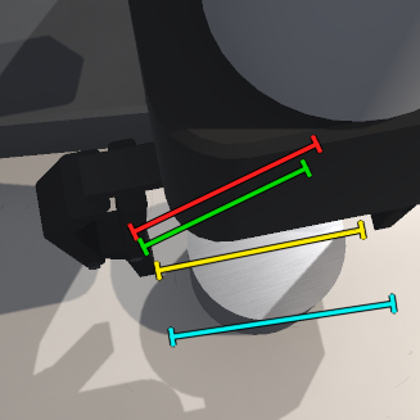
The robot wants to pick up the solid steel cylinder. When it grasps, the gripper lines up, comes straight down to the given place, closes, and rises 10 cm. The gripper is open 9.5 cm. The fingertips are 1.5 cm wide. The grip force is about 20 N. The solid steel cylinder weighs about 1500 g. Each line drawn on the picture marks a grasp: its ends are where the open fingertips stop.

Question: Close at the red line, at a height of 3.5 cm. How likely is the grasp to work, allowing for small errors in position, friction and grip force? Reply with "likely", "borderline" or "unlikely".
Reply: unlikely
